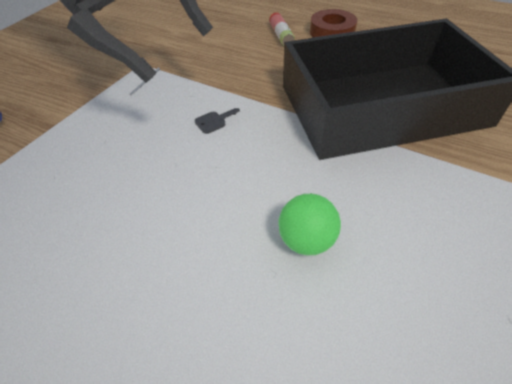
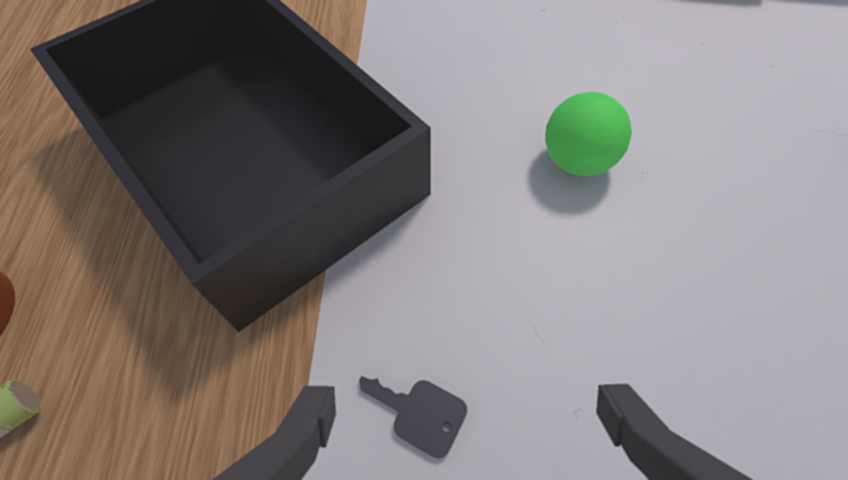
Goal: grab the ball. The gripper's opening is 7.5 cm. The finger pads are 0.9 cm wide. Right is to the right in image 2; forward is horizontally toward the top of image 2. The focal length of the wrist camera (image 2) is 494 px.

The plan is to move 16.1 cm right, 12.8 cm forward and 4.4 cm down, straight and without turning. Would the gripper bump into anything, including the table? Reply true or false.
false

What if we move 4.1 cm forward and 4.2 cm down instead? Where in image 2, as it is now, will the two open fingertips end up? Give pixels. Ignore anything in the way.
[362, 319] and [548, 318]

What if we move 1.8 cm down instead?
[345, 412] and [580, 411]

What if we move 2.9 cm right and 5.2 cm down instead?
[435, 431] and [634, 430]
